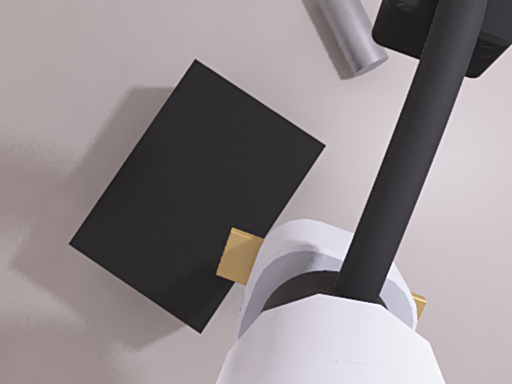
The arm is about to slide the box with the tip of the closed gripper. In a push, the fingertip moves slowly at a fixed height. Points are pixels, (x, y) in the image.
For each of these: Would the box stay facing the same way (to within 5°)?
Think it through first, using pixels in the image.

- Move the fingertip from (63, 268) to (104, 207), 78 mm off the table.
Center of mass: (203, 196)
Looking along the push, its line passes 53 mm left of the center of mass.
Pushing on the left turns it clockwise.
Answer: No
